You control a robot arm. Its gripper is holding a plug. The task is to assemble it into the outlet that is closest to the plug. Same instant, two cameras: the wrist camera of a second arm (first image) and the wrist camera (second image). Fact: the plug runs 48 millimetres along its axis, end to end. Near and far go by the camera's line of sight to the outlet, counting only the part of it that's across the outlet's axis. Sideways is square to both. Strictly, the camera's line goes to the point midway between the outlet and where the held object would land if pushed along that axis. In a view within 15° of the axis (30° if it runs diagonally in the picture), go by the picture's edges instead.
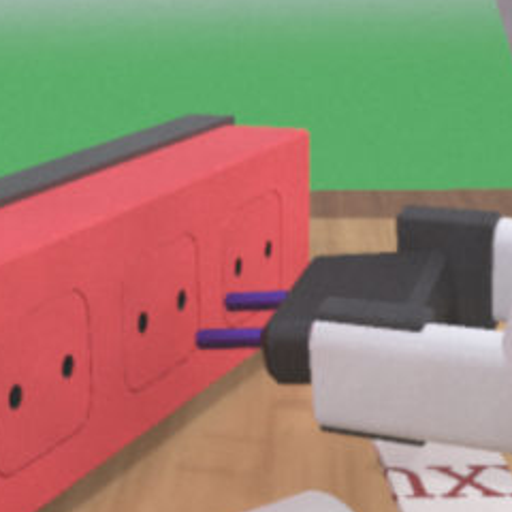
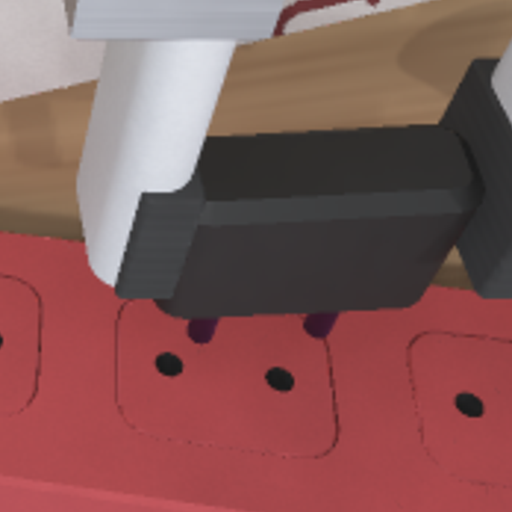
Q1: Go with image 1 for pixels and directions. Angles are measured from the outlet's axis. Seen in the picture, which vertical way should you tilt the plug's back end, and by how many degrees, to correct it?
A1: Down, 8°

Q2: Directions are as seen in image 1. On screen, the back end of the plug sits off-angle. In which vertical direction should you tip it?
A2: Down

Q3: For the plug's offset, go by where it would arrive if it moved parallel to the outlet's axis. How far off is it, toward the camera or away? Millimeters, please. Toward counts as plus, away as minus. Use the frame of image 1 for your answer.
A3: +2 mm

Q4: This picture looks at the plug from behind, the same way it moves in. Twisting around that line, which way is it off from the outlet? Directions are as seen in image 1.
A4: Counterclockwise.

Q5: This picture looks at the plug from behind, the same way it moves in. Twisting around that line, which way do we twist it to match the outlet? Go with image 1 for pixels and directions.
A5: Clockwise.

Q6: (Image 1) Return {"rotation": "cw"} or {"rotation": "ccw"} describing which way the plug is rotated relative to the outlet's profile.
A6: {"rotation": "ccw"}

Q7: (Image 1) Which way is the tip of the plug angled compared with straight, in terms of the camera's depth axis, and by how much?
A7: Toward the camera, 2°
